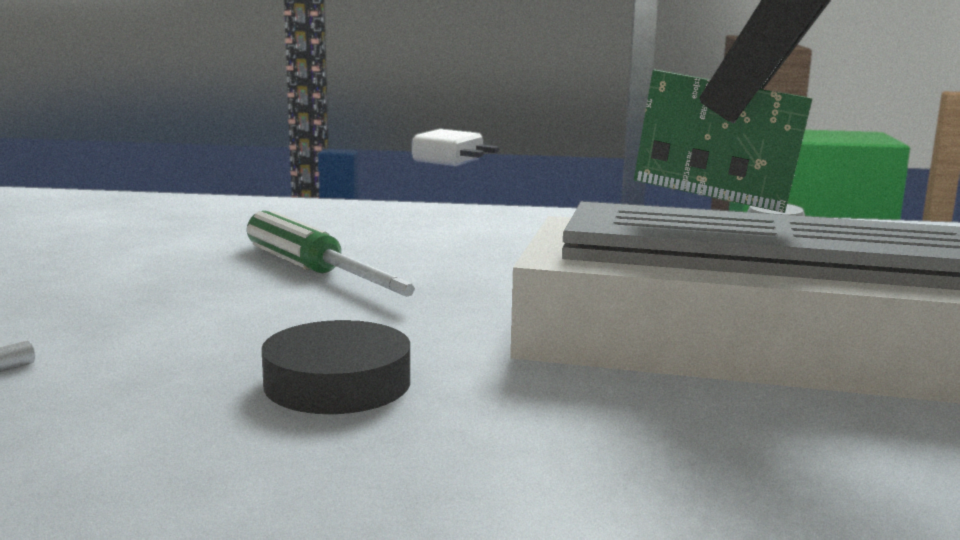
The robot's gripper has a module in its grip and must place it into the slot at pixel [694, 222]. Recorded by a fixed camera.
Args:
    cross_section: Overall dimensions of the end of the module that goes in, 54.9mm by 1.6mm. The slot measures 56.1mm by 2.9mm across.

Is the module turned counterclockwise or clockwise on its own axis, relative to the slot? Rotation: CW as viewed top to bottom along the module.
clockwise
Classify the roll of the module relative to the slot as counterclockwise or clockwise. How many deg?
clockwise, 9°
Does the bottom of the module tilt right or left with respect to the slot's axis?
left
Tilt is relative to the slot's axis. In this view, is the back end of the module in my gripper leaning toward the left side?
No
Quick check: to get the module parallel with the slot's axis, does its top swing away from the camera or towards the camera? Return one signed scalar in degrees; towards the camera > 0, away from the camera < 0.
-6
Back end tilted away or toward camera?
toward
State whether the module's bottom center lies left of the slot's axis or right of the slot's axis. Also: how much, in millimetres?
right, 4.0 mm
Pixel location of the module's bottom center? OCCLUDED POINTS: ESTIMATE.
[707, 195]
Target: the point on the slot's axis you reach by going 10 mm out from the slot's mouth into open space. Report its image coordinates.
[696, 195]
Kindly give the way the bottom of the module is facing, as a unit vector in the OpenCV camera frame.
[-0.10, 0.91, 0.41]
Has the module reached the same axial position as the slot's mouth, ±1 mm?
no
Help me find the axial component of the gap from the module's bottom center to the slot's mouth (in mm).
10.0 mm
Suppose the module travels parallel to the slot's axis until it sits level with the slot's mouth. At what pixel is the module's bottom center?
[705, 222]
